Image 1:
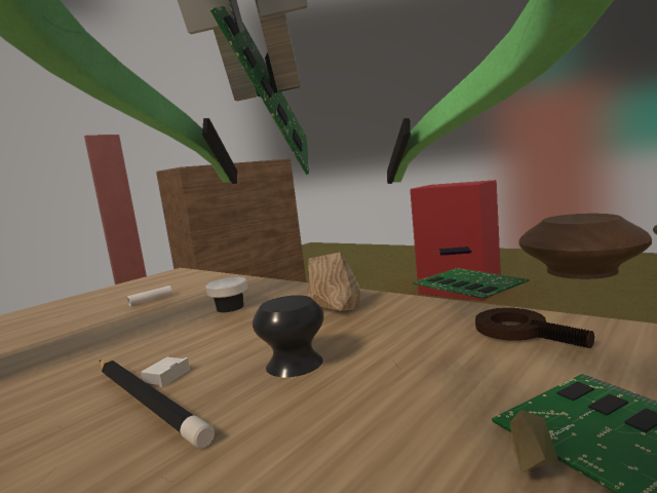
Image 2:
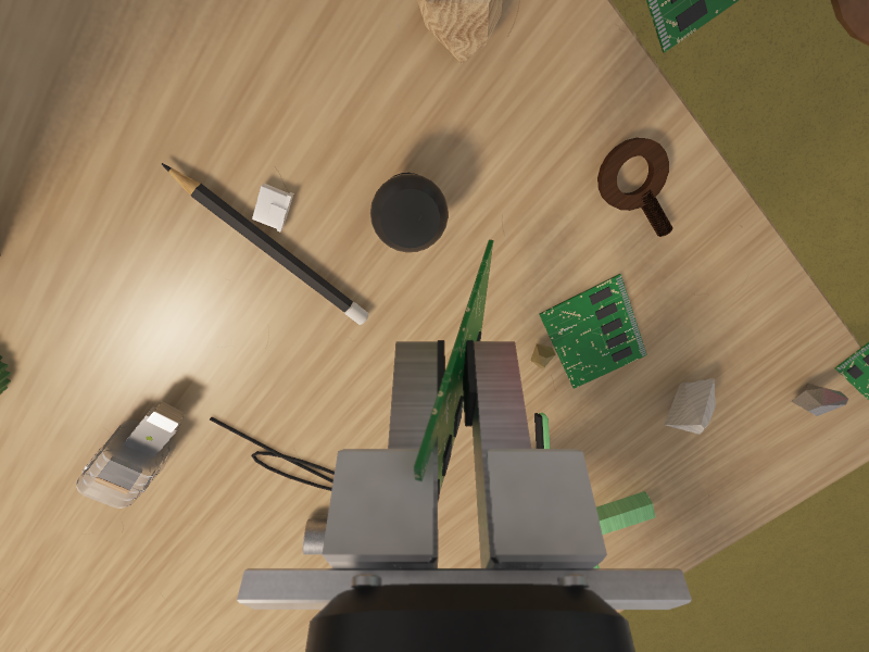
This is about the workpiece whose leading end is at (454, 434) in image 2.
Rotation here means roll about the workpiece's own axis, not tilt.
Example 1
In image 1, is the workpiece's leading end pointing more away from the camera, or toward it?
Toward
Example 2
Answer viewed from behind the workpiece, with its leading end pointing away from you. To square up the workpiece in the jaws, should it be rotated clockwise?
No
